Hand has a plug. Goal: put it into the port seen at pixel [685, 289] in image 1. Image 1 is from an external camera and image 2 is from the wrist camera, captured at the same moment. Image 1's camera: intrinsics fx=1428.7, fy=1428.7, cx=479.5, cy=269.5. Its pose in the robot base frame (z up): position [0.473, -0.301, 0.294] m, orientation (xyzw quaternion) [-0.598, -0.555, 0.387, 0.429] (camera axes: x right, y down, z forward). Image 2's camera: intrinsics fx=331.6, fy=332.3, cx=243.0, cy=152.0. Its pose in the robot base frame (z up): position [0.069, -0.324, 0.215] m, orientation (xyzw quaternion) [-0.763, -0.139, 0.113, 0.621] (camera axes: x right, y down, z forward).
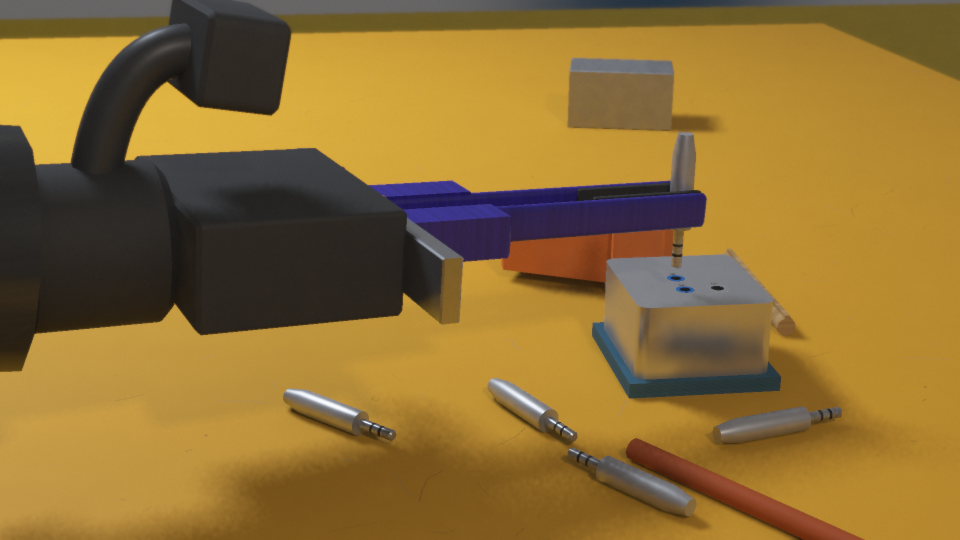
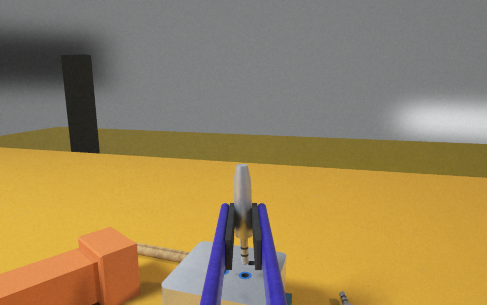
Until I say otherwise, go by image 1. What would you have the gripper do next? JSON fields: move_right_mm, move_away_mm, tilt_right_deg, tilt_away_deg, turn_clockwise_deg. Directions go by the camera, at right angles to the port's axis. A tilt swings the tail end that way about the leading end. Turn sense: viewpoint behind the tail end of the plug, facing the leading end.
{"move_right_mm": 3.5, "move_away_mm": 2.2, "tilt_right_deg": -1, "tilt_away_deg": -2, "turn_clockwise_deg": 0}
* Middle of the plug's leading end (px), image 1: [676, 267]
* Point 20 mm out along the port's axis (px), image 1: [688, 234]
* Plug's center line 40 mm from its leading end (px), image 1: [684, 152]
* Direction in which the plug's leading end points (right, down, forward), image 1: [-0.03, 0.96, 0.29]
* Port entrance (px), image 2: [245, 275]
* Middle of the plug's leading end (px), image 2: [244, 263]
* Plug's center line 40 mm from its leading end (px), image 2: [242, 179]
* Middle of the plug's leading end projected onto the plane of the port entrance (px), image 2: [244, 280]
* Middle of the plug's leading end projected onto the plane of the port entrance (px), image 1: [674, 291]
